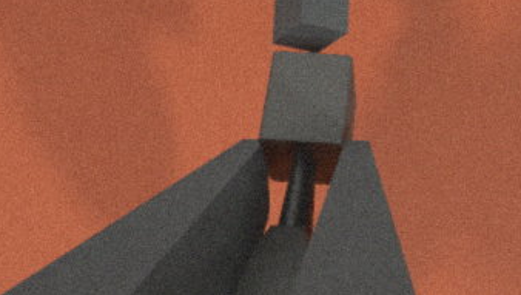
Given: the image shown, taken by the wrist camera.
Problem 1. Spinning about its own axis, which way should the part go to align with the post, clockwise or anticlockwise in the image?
It should go clockwise.

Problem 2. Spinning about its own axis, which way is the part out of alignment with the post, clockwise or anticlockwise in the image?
It's out anticlockwise.

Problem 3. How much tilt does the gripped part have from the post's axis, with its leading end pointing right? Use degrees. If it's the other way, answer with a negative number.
4.7

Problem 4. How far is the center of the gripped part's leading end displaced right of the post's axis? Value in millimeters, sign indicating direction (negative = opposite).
1.9

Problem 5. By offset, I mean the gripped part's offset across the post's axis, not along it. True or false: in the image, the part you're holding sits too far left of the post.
False

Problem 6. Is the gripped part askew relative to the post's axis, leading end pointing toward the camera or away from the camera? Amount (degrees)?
away, 12.5°

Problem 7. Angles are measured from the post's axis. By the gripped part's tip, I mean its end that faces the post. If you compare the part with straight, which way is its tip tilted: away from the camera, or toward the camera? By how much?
Away from the camera, 12.5 degrees

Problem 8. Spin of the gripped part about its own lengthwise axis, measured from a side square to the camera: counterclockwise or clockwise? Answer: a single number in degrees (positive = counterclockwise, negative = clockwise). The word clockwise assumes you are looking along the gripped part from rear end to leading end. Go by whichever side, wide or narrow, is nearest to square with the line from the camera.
8.9

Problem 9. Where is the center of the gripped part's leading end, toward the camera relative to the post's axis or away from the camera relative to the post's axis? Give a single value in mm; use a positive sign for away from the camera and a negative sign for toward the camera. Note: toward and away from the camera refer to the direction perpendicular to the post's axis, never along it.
4.4

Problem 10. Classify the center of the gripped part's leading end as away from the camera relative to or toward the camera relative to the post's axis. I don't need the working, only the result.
away
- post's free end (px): [309, 38]
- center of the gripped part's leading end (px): [316, 78]
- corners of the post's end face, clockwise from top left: [272, 43], [300, 21], [348, 33], [317, 53]
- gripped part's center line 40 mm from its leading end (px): [292, 254]
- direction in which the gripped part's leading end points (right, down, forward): [0.06, -0.88, 0.48]
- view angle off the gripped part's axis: 59.1°
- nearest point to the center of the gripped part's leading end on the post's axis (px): [307, 71]
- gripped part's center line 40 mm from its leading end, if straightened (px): [308, 264]
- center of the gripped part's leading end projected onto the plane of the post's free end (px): [318, 46]
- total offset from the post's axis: 4.8 mm
